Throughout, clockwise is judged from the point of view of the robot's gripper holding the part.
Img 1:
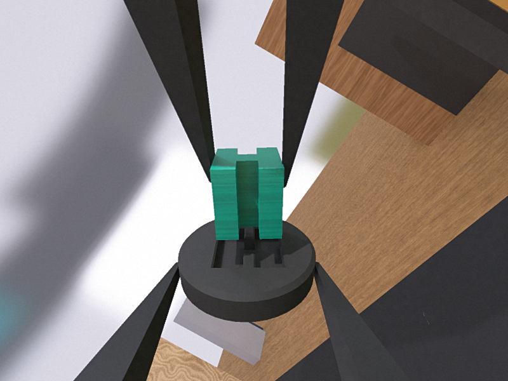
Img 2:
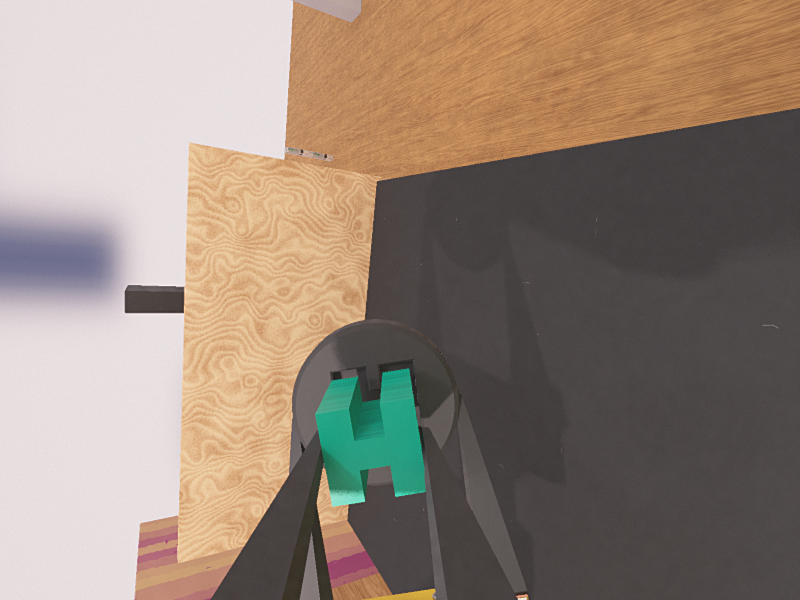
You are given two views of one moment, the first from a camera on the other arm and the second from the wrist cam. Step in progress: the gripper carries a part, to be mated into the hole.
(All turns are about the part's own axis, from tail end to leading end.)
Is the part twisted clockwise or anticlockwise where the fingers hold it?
anticlockwise
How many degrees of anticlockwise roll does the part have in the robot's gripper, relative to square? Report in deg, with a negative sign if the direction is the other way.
9.7
